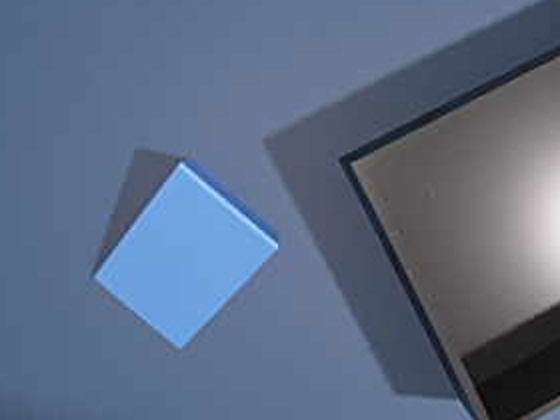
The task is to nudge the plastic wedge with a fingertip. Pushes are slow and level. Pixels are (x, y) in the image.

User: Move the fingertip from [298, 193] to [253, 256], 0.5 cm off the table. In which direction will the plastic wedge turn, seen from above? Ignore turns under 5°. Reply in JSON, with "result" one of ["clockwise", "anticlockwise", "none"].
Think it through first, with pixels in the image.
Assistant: In the image, it goes mostly down.
The center of mass is at [196, 243].
The push's line passes right of the center of mass.
Pushing down, right of the center of mass, turns it clockwise.
Answer: {"result": "clockwise"}
